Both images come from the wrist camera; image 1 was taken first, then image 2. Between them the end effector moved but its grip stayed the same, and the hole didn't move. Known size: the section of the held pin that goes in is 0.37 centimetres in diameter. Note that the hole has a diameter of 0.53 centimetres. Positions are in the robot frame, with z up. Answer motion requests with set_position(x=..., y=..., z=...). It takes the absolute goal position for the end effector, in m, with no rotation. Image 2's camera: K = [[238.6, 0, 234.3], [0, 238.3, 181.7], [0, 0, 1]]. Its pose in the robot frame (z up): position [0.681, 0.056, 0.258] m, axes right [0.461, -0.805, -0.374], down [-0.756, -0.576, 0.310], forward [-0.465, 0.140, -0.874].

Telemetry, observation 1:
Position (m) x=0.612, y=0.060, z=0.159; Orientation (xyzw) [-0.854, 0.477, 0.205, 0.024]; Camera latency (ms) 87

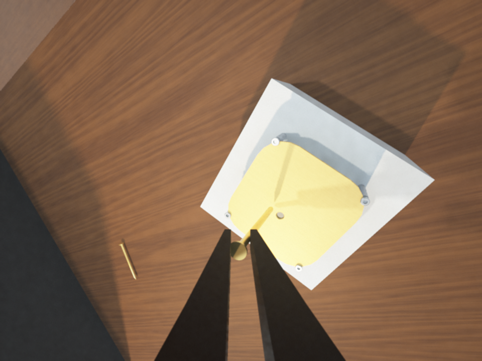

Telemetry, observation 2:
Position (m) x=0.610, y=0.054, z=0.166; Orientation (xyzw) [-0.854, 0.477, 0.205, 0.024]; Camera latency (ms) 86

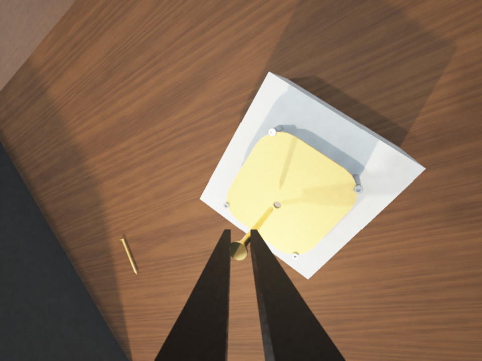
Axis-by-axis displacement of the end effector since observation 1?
x=-0.002, y=-0.006, z=0.007
